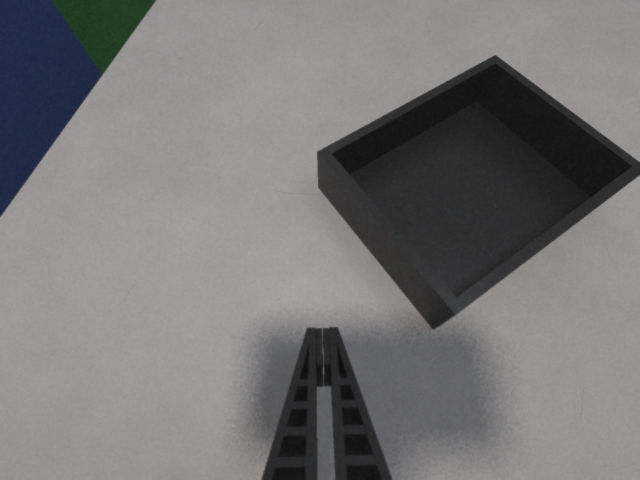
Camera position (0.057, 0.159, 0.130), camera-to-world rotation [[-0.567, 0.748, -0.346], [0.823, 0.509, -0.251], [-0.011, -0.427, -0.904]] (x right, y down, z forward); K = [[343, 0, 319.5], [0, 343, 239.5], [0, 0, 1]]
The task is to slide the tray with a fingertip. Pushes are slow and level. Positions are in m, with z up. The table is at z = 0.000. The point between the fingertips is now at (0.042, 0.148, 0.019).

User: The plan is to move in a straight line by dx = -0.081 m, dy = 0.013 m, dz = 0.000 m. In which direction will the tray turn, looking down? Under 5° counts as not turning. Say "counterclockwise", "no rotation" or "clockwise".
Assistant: no rotation

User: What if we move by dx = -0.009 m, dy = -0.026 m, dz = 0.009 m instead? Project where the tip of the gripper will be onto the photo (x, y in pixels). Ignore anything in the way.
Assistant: (272, 262)

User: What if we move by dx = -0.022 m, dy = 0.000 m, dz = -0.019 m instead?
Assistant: (355, 298)

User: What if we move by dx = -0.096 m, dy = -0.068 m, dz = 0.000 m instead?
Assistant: (318, 77)

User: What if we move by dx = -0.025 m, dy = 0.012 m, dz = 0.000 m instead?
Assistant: (395, 295)

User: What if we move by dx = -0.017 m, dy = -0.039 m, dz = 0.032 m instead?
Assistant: (240, 184)

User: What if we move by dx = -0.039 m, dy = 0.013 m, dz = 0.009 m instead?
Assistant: (424, 255)
